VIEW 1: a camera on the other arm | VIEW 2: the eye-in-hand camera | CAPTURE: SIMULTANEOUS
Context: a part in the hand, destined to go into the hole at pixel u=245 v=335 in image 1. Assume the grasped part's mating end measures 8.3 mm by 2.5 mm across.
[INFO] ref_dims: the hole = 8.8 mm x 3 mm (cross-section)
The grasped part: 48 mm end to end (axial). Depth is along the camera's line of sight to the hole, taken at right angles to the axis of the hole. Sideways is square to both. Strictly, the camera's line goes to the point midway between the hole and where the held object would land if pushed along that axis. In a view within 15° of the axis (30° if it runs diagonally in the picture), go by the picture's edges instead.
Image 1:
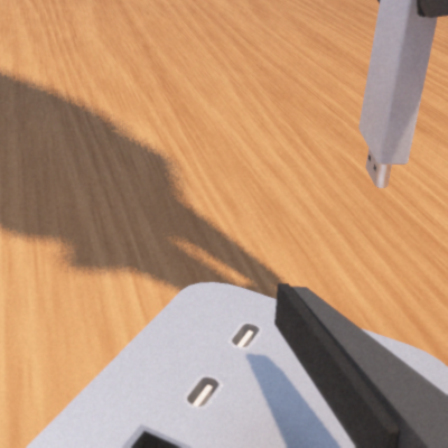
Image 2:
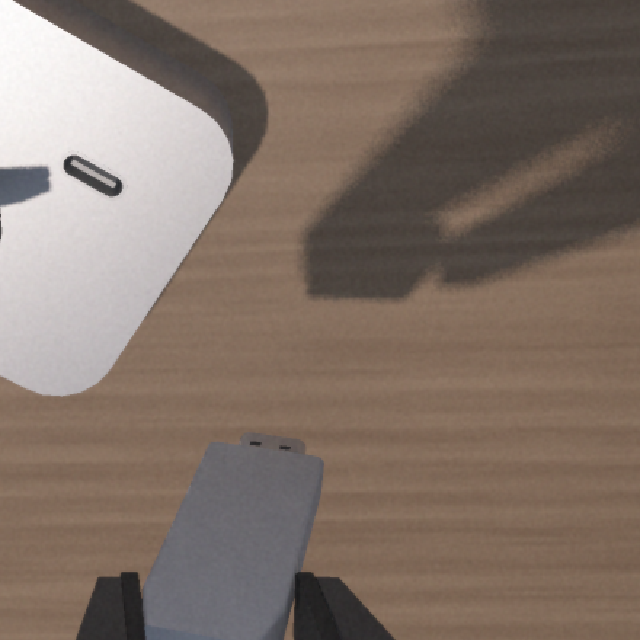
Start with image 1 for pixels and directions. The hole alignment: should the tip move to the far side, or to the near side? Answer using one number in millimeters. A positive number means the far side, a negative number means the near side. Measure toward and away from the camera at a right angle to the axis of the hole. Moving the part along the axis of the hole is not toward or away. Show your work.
Image 1: tip at (376,177), hole at (245,335)
Image 2: tip at (273,443), hole at (93,175)
Let g be the gap along the axis, d the offset away from image 1's camera, and s the offset to the right in image 1
s ≈ 16.8 mm
In image 1 it looks 35.6 mm out along the axis: 0.86 g + 0.5 d - 0.03 s = 35.6
In image 2 it looks 29.9 mm across the axis (right is positive): 0.99 d - 0.12 s = 29.9
Solving: g = 23.2 mm, d = 32.2 mm
=> -32.2
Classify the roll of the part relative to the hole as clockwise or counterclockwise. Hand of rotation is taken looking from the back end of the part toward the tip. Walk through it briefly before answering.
Across its tip, its midline runs from (369,177) to (382,177)
Matched to the hole, that would run from (369,175) to (383,179)
So it's rolled about 29° counterclockwise
=> Counterclockwise
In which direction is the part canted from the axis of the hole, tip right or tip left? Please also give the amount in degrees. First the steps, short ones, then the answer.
Tip at (376,177)
30 mm back along its center line: (402,36)
If it were straight, that would be at (409,27)
The difference has a component of 6.7 px left
At about 6.01 px/mm, that's 6.7 / 6.01 = 1.1 mm
Its back end leans asin(1.1 / 30) = 2° that way, so its tip points right
=> 2 deg right
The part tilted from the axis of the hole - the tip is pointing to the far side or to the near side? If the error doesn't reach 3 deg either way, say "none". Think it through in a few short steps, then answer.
If it were straight, the part would be seen about 71° from end-on
It's seen about 59° from end-on
Its back end leans 71 - 59 = 12° to the near side, so its tip points to the far side
=> Far side
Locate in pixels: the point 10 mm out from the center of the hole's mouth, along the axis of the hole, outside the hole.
(254,285)
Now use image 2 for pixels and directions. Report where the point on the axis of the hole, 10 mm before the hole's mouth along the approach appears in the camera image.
(86,203)
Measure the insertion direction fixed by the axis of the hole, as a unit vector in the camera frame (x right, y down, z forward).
[0.10, -0.43, 0.90]
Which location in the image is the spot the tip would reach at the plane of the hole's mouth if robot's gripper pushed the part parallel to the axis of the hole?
(267,358)
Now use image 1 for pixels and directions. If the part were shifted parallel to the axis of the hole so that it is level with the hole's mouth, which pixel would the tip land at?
(353,281)
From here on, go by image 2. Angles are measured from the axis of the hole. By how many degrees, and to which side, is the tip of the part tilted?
11° to the right
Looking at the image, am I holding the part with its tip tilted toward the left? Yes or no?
No
